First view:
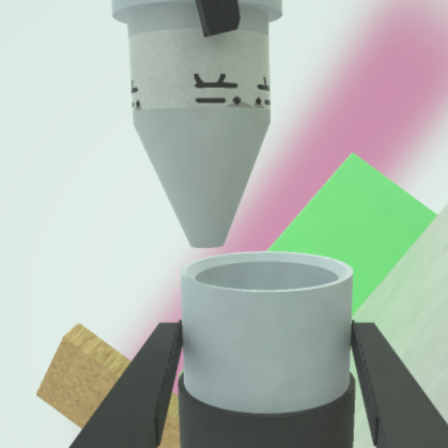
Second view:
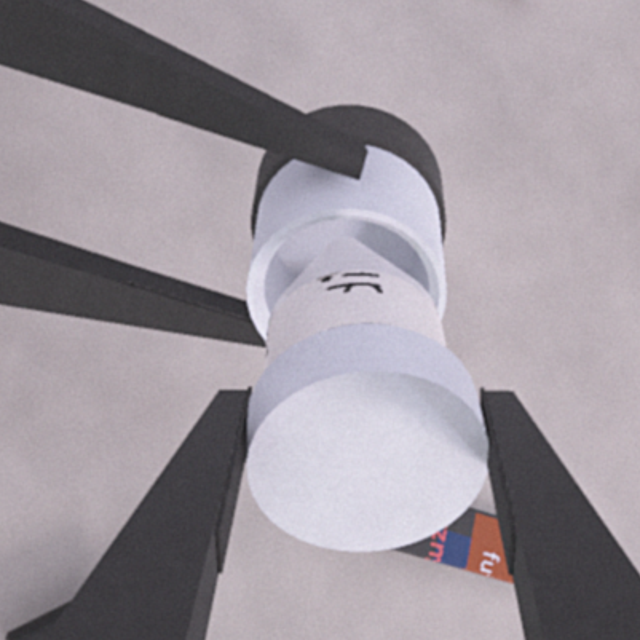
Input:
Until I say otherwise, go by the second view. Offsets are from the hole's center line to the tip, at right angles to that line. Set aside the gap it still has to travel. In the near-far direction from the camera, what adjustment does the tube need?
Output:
Move it farther from the camera.
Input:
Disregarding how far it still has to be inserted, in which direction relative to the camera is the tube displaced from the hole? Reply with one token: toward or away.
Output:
toward
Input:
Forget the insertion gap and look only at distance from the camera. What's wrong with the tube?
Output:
Too close to the camera.
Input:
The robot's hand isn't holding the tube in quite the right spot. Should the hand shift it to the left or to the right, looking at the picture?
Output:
It should shift it to the right.
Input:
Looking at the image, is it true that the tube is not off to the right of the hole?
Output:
Yes
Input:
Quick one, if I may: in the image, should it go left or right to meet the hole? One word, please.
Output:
right
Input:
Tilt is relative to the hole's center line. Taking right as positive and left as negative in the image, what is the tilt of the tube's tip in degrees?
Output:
-4°
